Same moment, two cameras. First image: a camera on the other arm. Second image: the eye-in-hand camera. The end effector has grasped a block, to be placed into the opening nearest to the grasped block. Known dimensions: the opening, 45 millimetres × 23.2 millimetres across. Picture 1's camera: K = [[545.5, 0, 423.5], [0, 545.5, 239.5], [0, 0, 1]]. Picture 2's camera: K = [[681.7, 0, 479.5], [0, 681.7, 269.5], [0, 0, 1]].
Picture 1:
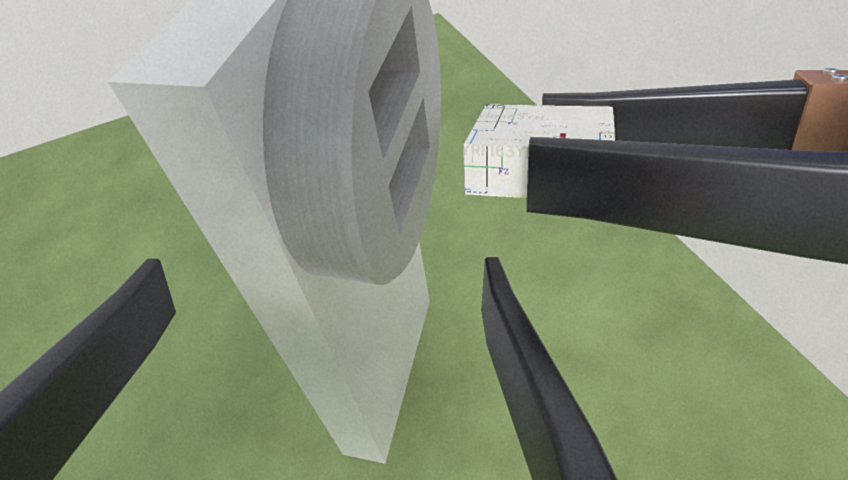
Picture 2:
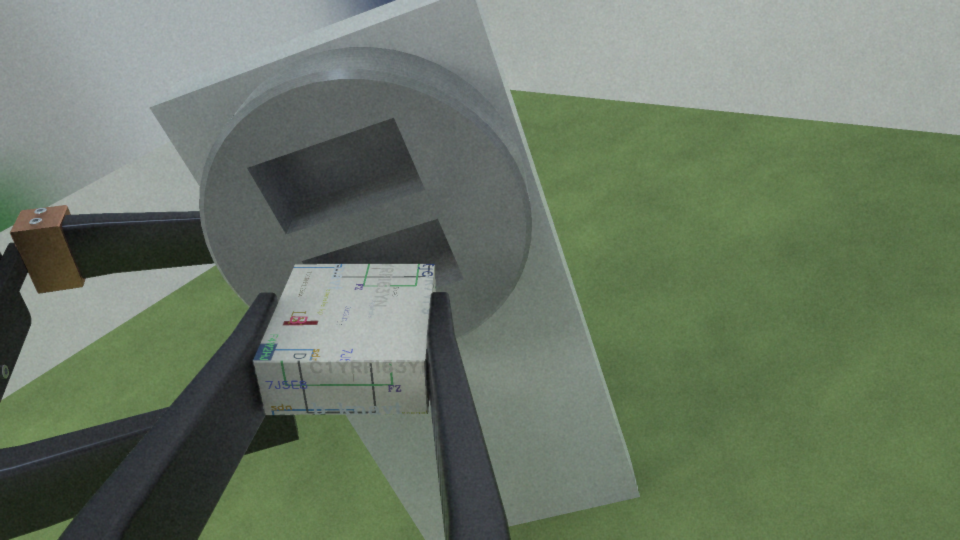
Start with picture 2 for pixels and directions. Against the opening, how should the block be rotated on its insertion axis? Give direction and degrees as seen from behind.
Anticlockwise 19°

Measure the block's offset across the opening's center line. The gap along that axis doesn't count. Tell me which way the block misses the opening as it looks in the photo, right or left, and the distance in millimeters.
Left, 4 millimeters

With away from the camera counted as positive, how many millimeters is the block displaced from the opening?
-8 mm

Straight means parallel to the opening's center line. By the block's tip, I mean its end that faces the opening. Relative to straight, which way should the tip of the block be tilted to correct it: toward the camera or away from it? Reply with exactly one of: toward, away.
toward

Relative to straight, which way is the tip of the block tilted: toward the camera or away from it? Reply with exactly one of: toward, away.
away

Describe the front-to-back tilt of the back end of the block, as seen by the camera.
Leaning toward the camera
